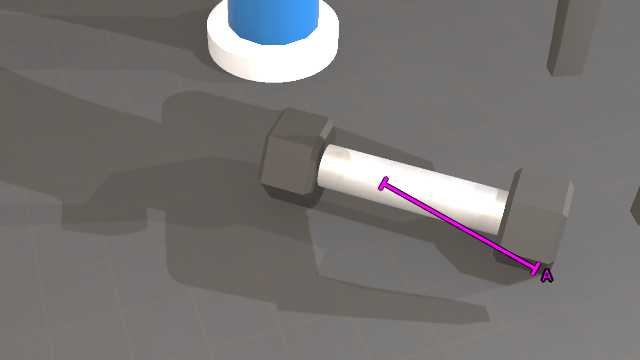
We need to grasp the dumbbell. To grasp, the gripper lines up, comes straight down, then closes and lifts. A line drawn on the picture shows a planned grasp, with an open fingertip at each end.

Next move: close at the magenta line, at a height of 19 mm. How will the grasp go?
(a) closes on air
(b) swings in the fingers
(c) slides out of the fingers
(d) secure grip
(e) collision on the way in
e
